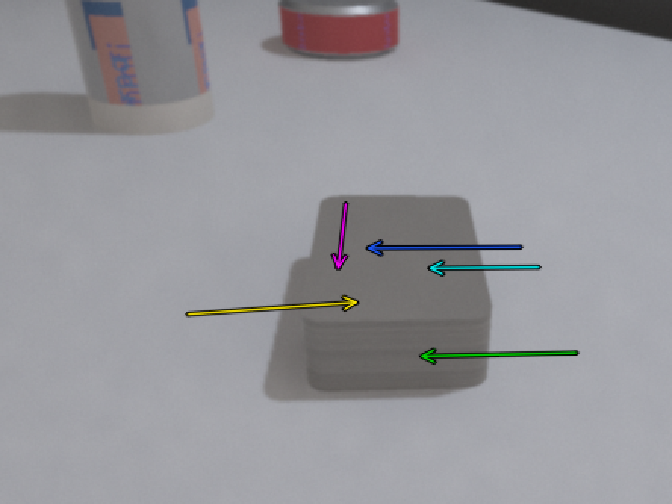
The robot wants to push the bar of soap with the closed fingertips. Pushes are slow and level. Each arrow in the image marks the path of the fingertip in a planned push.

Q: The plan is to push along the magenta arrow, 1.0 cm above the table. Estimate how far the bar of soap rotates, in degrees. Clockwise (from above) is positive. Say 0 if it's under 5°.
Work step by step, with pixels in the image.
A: The push goes from (345, 203) to (338, 267).
In the image, it goes mostly down.
The center of mass is at (396, 281).
The push's line passes left of the center of mass.
Pushing down, left of the center of mass, turns it counterclockwise.
Answer: -13
